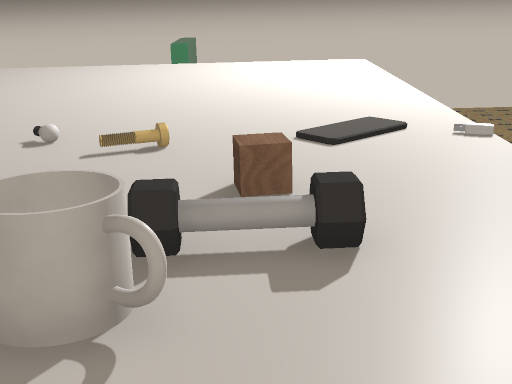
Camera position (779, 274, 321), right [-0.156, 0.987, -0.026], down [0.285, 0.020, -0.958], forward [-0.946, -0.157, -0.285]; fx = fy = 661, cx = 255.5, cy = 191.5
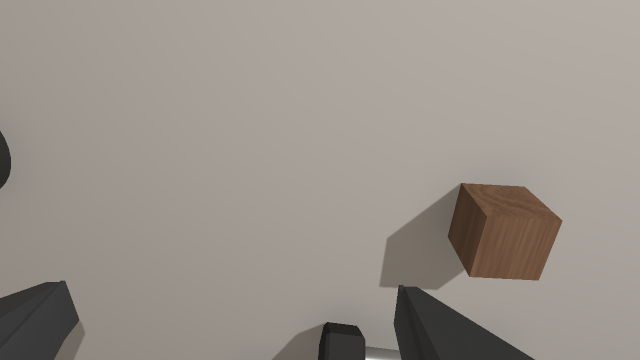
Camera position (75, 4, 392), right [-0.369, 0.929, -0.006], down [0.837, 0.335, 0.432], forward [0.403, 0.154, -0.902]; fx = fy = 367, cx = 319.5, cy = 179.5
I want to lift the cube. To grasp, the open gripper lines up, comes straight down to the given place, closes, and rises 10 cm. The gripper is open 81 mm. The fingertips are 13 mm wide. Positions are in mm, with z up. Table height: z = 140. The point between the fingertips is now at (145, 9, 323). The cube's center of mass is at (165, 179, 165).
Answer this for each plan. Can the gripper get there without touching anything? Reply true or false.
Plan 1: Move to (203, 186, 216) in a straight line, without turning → true
